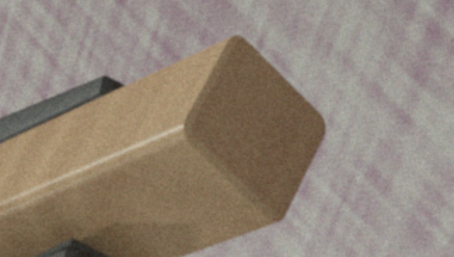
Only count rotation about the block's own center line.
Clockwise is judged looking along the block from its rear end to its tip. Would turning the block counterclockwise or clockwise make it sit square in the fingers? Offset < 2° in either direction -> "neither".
clockwise
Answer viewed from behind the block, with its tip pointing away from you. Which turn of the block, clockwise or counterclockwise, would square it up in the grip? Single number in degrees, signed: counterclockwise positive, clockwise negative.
-15.6
